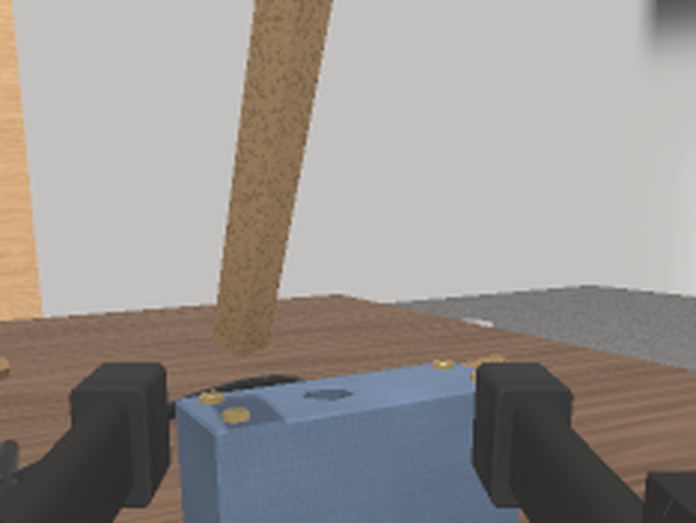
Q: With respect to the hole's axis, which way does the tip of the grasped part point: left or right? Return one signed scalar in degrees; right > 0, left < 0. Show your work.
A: Tip at [239, 339]
50 mm back along its center line: [282, 64]
If it were straight, that would be at [225, 51]
The difference has a component of 60.1 px right
At about 6.4 px/mm, that's 60.1 / 6.4 = 9.4 mm
Its upper end leans asin(9.4 / 50) = 11° that way, so its tip points left
So: -11
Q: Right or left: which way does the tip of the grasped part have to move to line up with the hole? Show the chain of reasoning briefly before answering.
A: Tip at [239, 339], hole at [328, 392]
Gap along the axis ≈ 11.6 mm
Pushed straight in, it lands at [242, 400]
Its miss has a component of 85.5 px left
Scale that way ≈ 5.29 px/mm
Offset = 85.5 / 5.29 = 16.2 mm
So: Right
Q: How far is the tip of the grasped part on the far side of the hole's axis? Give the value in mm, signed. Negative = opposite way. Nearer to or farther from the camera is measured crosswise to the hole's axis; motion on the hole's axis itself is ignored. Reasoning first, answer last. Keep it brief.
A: Tip at [239, 339], hole at [328, 392]
Gap along the axis ≈ 11.6 mm
Pushed straight in, it lands at [242, 400]
Its miss has a component of 3.7 px towards the camera
Scale that way ≈ 1.34 px/mm
Offset = 3.7 / 1.34 = 2.8 mm
So: -2.8
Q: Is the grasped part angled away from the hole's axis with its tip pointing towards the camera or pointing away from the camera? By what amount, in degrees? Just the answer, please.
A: Away, 28 deg
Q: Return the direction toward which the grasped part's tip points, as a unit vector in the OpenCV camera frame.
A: [-0.19, 0.78, 0.60]
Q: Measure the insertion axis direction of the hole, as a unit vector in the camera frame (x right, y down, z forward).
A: [0.03, 0.98, 0.18]
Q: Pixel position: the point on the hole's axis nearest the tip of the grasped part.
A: [326, 333]
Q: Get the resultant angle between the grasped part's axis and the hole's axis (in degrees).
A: 30 deg
